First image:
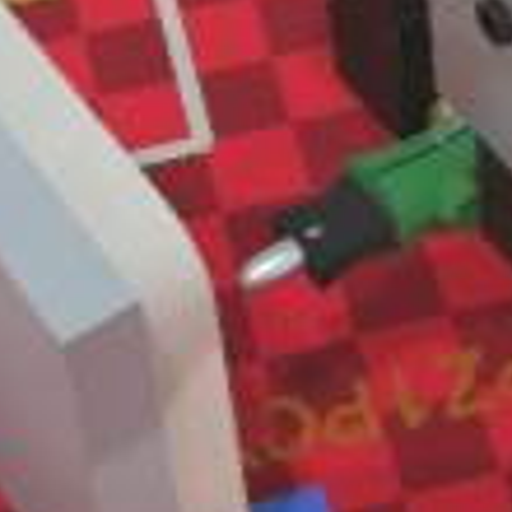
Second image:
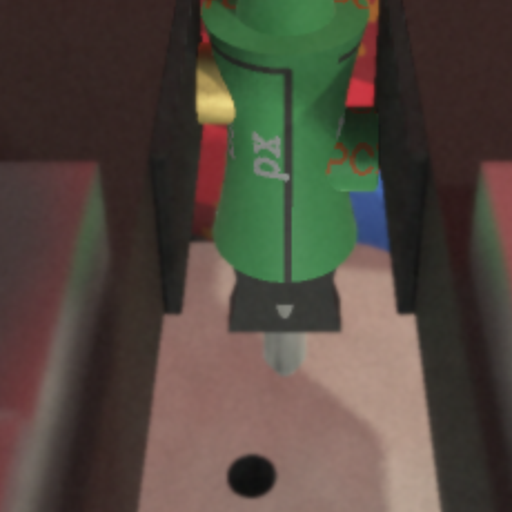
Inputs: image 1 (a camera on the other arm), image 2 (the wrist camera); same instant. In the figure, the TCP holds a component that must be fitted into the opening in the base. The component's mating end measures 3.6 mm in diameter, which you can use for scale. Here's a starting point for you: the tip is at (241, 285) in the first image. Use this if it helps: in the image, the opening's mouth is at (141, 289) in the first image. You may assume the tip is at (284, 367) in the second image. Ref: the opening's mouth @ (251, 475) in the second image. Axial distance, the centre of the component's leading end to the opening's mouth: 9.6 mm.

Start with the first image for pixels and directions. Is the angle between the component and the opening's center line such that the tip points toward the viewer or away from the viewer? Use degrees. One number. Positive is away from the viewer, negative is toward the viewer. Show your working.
Tip at (241, 285)
20 mm back along its center line: (403, 190)
If it were straight, that would be at (403, 190)
The difference has a component of 0.2 px toward the viewer
At about 3.09 px/mm, that's 0.2 / 3.09 = 0.1 mm
Its back end leans asin(0.1 / 20) = 0° that way
Answer: 0
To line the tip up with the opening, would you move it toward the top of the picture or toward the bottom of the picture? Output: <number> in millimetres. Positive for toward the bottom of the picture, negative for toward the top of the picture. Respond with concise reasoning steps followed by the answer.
Tip at (241, 285), opening at (141, 289)
Gap along the axis ≈ 9.6 mm
Pushed straight in, it lands at (160, 332)
Its miss has a component of 47.0 px toward the bottom of the picture
Scale that way ≈ 10.05 px/mm
Offset = 47.0 / 10.05 = 4.7 mm
Answer: -4.7
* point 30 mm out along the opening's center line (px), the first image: (388, 147)
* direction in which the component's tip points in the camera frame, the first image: [-0.81, 0.41, -0.42]
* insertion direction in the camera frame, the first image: [-0.81, 0.41, -0.42]
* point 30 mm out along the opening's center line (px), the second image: (244, 223)
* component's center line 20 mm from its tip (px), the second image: (285, 192)
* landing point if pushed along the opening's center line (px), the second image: (284, 437)
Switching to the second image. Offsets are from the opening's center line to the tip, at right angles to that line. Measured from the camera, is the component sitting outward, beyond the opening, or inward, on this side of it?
Outward
